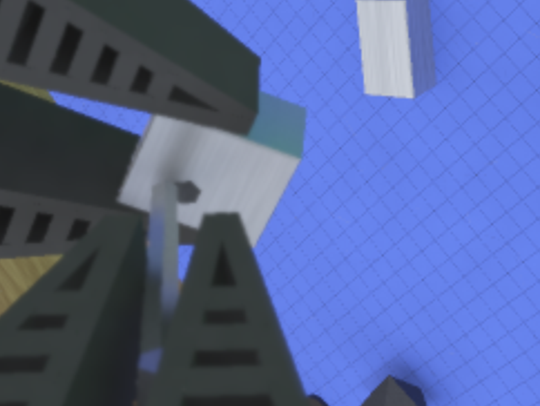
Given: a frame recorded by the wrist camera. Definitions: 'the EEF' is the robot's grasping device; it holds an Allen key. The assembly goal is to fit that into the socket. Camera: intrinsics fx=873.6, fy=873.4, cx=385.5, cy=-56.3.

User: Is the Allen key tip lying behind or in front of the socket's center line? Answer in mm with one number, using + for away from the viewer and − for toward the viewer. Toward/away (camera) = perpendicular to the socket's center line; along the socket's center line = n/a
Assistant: -0.5

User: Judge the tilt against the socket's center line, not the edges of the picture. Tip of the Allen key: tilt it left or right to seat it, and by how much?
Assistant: Right by 6°

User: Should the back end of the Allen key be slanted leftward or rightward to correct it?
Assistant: It should be slanted leftward.

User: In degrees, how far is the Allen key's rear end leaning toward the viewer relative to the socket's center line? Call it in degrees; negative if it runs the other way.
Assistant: 20

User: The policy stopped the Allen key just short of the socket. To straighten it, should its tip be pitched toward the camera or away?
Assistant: Its tip should be pitched toward the camera.
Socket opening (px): [185, 192]
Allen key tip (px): [164, 192]
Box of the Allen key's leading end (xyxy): [151, 179, 177, 205]
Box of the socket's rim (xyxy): [170, 181, 200, 204]
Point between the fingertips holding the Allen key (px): [179, 263]
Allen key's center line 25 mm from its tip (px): [162, 258]
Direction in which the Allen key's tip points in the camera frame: [-0.23, -0.11, 0.97]
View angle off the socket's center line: 41°
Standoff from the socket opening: 1.8 mm
